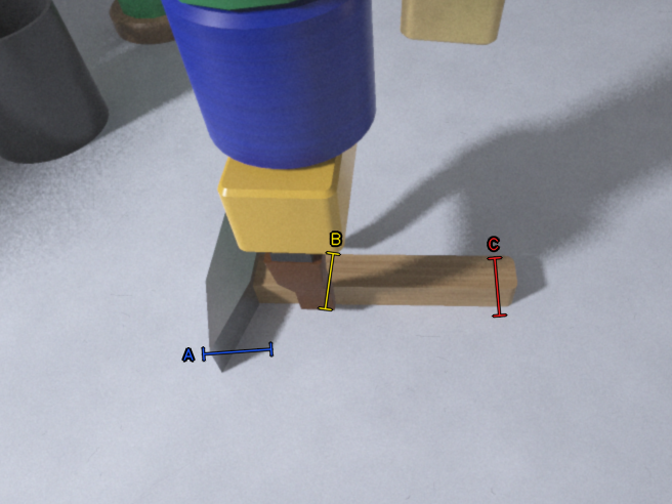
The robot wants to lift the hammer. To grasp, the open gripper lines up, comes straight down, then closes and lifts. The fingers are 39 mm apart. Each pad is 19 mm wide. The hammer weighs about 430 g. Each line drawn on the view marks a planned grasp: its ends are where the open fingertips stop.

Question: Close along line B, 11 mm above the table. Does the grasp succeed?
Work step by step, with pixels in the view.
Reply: Open fingertips: (325, 308) and (333, 253)
Way in: clear.
The fingers overlap it by 8 mm from their tips.
Width at the pads: 22 mm
Once gripped, the pads press on it head-on.
Weight: about 430 g
Center of mass: (251, 271), 47 mm horizontally from the middle of where it's gripped
The pads can hold that.
Answer: Yes
